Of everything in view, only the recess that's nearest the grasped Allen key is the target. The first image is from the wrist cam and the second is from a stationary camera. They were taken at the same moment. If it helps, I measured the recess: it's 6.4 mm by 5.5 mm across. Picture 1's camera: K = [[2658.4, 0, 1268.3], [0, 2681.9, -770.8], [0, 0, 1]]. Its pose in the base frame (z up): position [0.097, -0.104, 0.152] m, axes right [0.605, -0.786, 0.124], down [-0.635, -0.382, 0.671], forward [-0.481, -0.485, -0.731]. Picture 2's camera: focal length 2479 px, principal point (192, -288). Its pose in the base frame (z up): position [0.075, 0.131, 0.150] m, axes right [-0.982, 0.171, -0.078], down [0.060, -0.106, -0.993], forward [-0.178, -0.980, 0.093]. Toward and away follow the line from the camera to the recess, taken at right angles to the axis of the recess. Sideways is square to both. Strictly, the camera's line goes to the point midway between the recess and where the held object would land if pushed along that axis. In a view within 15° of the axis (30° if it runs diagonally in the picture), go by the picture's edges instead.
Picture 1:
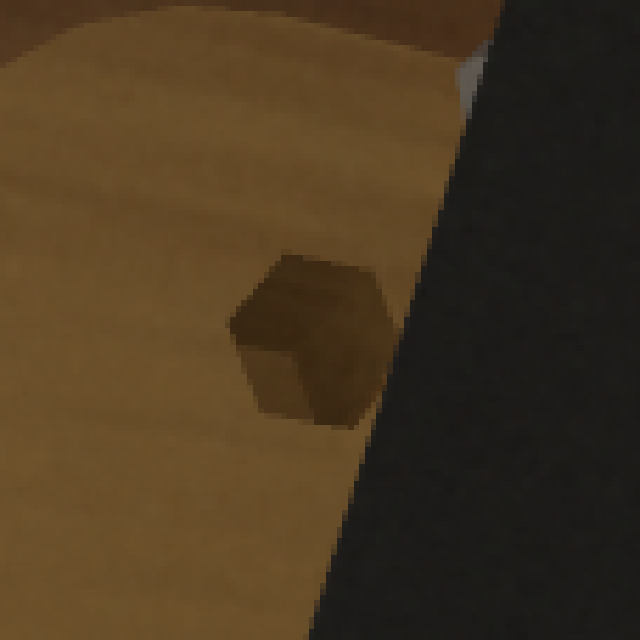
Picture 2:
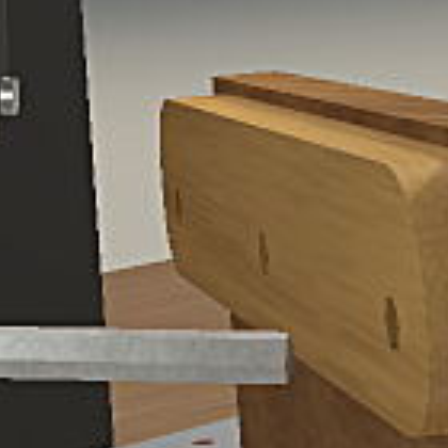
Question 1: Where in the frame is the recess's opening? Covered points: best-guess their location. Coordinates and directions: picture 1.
(318, 339)
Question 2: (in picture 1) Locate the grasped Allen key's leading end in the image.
(511, 113)
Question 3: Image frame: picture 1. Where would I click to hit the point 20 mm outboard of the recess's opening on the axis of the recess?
(603, 50)
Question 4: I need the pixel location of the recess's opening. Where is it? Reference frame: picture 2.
(391, 322)
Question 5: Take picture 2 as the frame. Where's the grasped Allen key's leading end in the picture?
(290, 358)
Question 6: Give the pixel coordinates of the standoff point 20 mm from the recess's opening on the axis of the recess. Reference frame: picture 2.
(211, 342)
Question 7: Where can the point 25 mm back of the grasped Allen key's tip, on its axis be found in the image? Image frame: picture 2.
(63, 353)
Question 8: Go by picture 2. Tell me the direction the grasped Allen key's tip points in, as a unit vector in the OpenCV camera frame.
[0.99, -0.01, -0.13]
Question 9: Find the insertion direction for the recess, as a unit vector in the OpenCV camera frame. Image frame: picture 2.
[0.98, -0.06, 0.18]
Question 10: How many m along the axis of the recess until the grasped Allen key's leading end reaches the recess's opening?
0.011 m
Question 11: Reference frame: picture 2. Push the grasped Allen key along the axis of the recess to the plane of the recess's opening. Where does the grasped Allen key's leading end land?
(391, 347)
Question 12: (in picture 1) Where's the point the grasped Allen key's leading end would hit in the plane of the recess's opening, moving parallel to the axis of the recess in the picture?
(361, 267)
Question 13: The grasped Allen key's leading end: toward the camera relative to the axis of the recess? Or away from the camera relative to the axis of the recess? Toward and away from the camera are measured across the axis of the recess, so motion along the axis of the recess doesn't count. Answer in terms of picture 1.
Away
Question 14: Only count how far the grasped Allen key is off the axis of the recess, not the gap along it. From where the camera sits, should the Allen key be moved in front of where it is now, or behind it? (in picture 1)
in front
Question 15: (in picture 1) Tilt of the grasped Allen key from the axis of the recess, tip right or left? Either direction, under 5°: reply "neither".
Left
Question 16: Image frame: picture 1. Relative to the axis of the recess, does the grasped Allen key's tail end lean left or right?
Right
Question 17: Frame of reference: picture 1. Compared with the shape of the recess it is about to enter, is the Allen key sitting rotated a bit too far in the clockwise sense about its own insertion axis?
Yes
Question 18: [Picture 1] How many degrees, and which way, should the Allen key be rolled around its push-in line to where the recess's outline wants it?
7° counterclockwise.
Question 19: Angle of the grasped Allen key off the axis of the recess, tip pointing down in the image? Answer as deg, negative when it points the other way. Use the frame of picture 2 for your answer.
7
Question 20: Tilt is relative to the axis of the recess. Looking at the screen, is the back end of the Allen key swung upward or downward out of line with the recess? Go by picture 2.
upward
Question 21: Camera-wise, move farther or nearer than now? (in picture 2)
Nearer
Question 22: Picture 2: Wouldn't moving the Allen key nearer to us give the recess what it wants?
Yes
